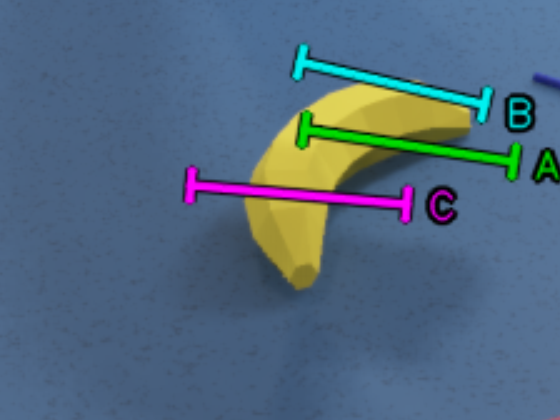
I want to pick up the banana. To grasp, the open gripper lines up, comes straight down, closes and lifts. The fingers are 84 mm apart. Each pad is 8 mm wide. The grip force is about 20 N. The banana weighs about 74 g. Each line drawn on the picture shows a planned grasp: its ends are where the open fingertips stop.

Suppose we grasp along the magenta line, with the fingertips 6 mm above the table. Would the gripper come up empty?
No
